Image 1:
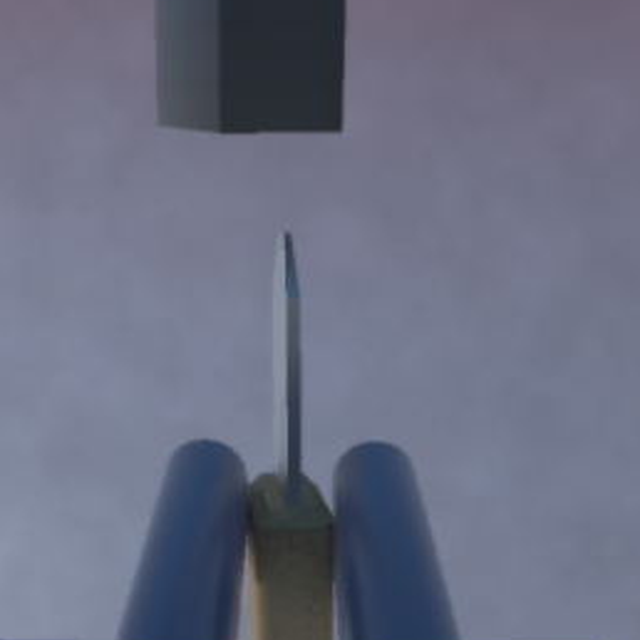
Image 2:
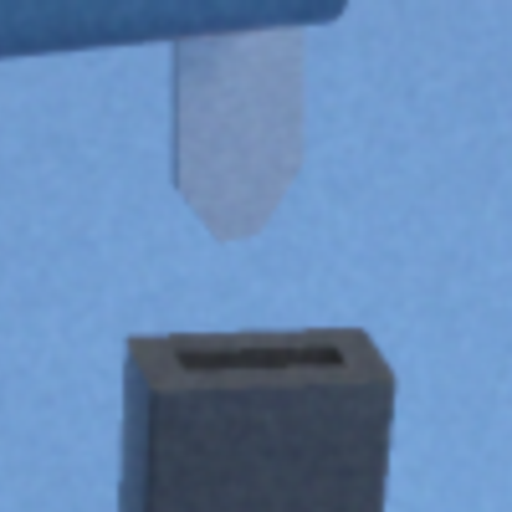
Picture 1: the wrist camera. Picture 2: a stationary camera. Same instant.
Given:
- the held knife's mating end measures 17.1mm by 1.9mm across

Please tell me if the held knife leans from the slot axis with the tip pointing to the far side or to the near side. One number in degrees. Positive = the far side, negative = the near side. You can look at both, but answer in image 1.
3
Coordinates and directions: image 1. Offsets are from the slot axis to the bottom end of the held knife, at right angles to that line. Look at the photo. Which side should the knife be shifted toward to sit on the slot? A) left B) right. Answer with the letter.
A
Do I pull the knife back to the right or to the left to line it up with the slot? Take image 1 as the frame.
left
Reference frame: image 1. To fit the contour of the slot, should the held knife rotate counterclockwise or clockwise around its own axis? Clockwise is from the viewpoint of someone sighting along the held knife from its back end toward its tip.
Clockwise
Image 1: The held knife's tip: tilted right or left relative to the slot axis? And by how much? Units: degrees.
Left, 1 degree
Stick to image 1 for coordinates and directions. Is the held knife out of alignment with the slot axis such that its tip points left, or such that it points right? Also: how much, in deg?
Left, 1 degree
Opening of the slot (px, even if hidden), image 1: (243, 128)
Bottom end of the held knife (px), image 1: (285, 232)
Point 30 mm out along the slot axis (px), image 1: (242, 349)
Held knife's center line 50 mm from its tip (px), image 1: (288, 575)
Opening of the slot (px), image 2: (260, 358)
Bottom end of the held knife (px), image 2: (237, 237)
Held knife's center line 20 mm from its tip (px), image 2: (238, 76)
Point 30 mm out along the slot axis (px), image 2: (276, 121)
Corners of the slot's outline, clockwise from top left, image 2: (173, 352), (335, 345), (347, 364), (184, 371)
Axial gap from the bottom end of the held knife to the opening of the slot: 13.5 mm
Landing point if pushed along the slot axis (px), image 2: (230, 341)
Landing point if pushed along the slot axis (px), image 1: (286, 129)
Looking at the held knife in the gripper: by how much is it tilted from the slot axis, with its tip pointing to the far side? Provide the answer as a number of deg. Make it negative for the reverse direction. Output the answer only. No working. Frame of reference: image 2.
1
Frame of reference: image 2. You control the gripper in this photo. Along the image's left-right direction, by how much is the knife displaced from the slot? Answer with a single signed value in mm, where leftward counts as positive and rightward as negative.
+3.8 mm
